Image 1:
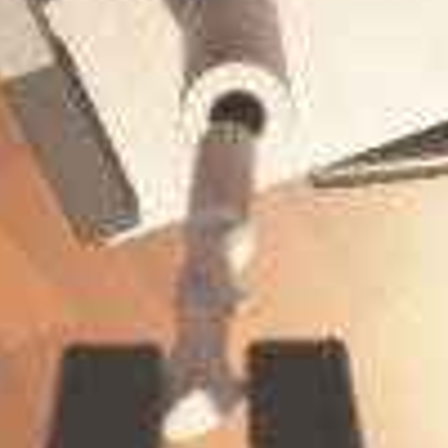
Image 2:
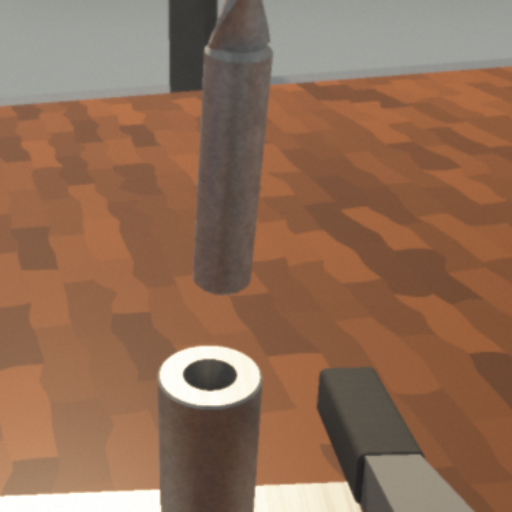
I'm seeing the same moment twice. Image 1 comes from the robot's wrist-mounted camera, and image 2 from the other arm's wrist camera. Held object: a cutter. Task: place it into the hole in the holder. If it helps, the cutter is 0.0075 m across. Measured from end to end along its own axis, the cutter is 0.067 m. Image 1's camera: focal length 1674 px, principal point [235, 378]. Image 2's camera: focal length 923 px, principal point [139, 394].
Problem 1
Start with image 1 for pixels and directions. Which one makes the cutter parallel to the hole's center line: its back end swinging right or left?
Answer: Right
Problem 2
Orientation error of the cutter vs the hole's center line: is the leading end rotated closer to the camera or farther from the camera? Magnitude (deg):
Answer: 0°
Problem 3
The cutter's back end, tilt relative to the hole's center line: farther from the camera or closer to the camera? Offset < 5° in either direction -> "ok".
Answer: ok
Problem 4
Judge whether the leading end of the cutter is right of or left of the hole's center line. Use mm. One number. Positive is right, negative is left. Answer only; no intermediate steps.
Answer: -1.5
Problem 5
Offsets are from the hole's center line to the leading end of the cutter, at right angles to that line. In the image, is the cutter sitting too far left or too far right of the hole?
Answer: Left
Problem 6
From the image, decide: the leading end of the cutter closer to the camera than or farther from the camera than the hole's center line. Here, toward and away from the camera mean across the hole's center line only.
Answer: Closer
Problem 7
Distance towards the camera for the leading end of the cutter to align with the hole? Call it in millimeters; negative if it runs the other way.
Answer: -1.3
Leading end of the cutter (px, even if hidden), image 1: [226, 149]
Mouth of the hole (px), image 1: [237, 118]
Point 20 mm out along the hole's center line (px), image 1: [240, 171]
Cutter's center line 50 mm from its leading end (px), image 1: [210, 325]
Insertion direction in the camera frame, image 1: [-0.02, -0.45, 0.89]
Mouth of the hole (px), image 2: [209, 374]
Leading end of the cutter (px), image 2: [221, 282]
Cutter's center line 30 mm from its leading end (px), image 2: [239, 45]
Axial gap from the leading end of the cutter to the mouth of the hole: 15.9 mm
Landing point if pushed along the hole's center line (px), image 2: [218, 381]
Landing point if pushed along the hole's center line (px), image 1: [224, 108]
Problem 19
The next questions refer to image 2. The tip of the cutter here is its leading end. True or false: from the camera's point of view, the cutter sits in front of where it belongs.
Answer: True
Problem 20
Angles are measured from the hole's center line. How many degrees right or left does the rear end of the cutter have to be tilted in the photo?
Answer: 2° left.
